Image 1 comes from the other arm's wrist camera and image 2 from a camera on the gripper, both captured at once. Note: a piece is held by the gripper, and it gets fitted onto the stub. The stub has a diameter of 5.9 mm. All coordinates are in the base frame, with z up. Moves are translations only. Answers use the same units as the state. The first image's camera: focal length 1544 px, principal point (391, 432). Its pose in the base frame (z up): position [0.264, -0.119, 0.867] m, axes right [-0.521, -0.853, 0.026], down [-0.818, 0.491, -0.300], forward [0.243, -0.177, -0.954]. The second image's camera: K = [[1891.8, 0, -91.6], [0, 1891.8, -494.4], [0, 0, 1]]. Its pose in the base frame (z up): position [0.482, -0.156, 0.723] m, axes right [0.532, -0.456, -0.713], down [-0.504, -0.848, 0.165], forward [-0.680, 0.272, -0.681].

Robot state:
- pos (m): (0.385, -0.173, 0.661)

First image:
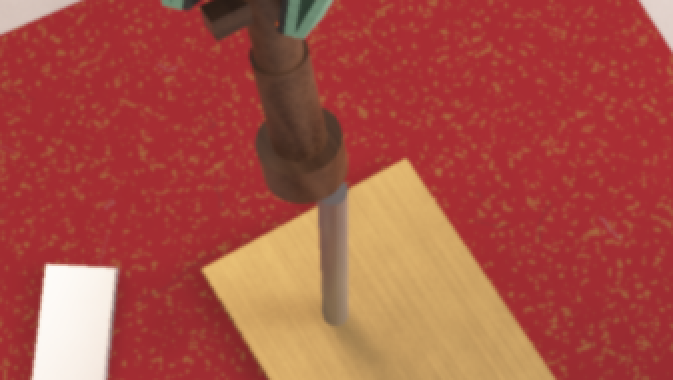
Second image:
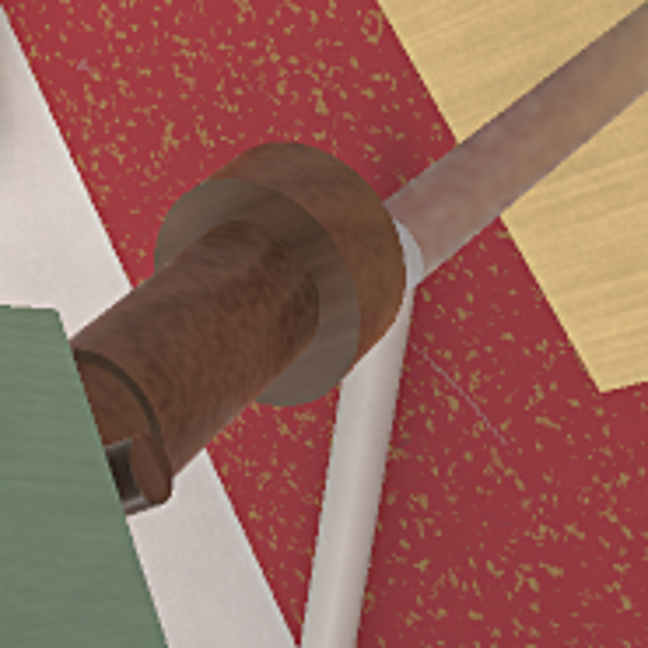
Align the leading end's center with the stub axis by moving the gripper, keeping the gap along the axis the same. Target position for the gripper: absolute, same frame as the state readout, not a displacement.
(0.383, -0.177, 0.661)
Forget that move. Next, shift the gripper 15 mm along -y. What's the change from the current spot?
(0.000, -0.015, 0.000)
